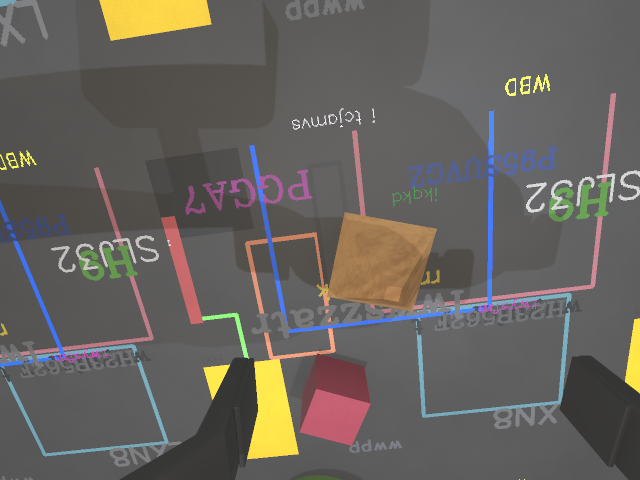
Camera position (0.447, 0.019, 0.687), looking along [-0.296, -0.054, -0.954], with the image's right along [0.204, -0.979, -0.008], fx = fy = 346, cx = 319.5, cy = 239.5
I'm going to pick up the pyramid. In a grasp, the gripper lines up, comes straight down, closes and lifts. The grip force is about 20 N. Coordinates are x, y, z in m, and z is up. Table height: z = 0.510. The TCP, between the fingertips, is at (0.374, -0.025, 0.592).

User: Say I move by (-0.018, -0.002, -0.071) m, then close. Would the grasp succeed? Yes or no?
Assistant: No

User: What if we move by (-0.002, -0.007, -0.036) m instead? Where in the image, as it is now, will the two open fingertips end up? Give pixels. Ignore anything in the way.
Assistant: (285, 333) and (522, 331)

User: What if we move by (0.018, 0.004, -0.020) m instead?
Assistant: (262, 304) and (538, 302)
